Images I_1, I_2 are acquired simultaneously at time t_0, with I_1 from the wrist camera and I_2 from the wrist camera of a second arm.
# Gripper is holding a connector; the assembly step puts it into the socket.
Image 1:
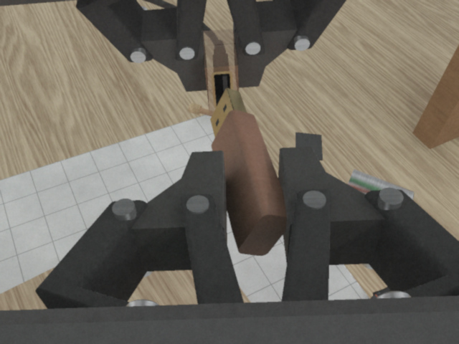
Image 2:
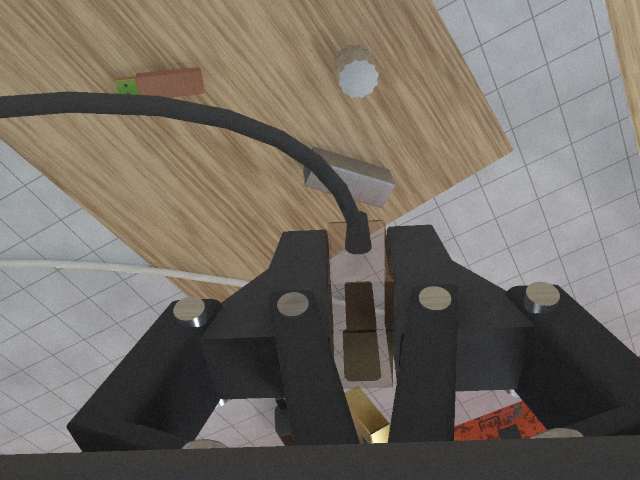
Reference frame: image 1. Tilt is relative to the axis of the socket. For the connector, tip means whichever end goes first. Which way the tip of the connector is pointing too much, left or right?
It points too much to the left.
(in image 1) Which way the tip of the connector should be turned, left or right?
It should be turned to the right.
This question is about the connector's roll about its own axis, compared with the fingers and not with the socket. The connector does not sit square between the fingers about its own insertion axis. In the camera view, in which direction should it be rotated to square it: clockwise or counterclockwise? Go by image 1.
Counterclockwise
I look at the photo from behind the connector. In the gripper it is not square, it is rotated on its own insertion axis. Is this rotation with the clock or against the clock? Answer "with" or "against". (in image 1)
with
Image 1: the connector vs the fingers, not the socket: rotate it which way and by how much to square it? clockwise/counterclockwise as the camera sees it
counterclockwise, 28°
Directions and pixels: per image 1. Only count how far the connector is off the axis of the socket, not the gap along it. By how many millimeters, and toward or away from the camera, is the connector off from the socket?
2.9 mm toward the camera.
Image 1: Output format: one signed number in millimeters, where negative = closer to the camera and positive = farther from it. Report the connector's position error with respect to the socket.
-2.9
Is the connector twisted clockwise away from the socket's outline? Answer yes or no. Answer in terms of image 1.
Yes
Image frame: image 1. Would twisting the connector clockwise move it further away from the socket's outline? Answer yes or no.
Yes
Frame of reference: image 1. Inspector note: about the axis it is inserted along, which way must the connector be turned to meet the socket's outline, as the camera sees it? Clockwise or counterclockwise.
counterclockwise
